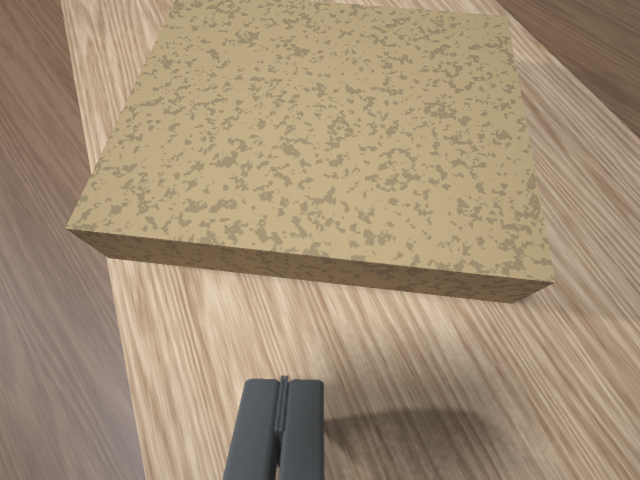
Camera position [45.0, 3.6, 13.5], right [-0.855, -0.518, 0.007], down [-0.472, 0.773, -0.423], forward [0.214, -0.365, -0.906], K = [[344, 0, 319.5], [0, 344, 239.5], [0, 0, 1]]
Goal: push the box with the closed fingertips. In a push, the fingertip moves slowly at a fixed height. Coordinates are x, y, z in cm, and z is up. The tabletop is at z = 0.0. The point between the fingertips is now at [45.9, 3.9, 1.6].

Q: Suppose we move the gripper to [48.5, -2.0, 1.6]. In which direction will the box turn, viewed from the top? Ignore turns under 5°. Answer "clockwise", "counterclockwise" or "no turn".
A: no turn

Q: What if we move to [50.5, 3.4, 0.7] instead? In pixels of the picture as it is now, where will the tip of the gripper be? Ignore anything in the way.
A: [193, 310]

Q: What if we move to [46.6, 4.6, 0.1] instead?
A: [263, 400]
